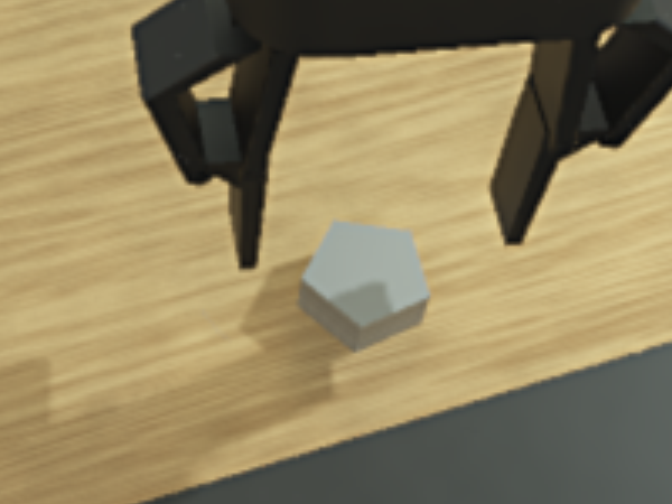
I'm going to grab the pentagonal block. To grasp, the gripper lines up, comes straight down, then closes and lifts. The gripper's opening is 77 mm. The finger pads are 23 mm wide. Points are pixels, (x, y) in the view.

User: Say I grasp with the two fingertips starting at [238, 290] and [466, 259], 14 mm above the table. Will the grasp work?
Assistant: Yes.
